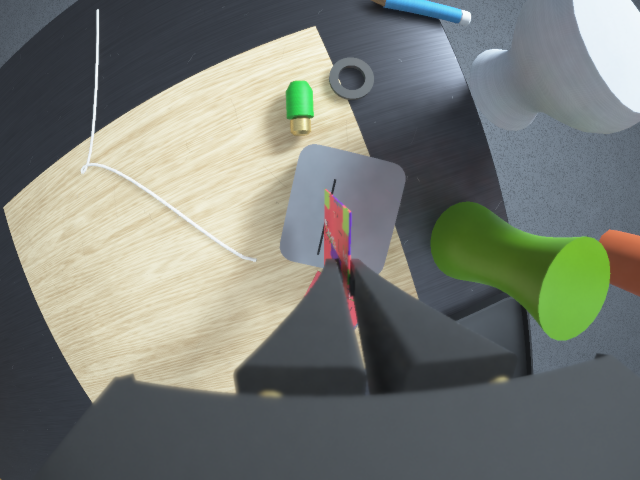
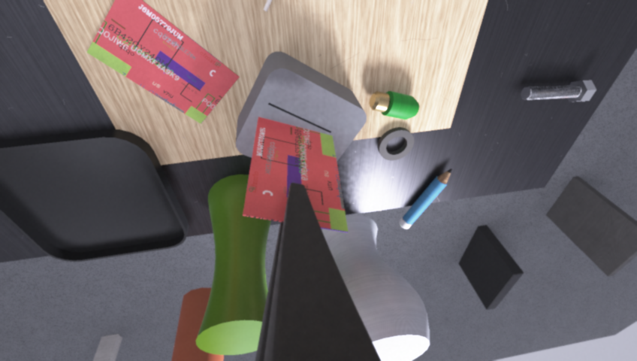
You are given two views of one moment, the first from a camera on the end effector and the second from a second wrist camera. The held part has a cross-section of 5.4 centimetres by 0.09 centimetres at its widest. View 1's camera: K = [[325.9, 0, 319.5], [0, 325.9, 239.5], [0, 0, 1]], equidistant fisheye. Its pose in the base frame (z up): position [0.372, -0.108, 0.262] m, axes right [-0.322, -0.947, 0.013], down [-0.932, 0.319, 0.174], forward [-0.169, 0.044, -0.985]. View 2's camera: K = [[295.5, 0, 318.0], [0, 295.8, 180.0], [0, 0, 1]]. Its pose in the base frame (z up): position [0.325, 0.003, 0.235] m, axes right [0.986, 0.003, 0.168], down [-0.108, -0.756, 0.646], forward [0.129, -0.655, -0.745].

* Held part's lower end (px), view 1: (324, 230)
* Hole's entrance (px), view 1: (326, 217)
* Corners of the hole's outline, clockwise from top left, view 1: (334, 179), (336, 180), (319, 254), (316, 253)
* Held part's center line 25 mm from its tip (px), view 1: (329, 240)
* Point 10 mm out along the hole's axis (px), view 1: (327, 219)
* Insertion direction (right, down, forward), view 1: [-0.01, -0.17, 0.98]
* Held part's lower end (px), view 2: (296, 126)
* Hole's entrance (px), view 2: (301, 118)
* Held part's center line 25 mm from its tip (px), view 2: (296, 148)
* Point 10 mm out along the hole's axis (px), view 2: (303, 125)
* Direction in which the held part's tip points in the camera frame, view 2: [-0.06, -0.69, 0.72]
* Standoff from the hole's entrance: 17.4 mm
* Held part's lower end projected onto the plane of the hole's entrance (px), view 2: (293, 114)
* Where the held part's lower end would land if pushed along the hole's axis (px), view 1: (324, 226)
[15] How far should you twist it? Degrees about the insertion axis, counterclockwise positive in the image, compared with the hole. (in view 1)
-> -13
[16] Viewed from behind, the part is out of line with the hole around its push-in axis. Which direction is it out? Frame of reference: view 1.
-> Counterclockwise
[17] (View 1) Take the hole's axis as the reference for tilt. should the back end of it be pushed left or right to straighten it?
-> left
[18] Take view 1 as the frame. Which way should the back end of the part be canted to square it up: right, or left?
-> It should be canted left.
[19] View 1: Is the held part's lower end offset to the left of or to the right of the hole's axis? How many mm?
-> Left, 1.6 mm
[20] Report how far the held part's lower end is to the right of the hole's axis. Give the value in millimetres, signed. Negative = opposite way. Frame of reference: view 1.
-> -1.6
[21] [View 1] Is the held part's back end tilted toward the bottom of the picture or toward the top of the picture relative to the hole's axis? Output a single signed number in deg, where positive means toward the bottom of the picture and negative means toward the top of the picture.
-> 5
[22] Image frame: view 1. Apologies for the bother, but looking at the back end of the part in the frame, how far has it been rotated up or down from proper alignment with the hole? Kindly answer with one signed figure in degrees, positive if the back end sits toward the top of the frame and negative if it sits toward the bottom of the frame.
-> -5°
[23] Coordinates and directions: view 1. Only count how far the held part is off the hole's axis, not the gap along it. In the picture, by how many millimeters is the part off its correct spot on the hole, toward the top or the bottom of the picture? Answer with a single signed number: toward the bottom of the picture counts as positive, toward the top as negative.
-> +6.5 mm
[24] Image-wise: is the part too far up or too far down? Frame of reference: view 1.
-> Too far down
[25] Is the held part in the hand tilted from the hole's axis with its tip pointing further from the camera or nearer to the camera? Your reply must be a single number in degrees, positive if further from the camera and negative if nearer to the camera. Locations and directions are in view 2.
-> -2
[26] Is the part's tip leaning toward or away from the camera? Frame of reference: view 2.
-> It's leaning toward the camera.
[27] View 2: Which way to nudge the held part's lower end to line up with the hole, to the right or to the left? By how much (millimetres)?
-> Right, 4.9 mm
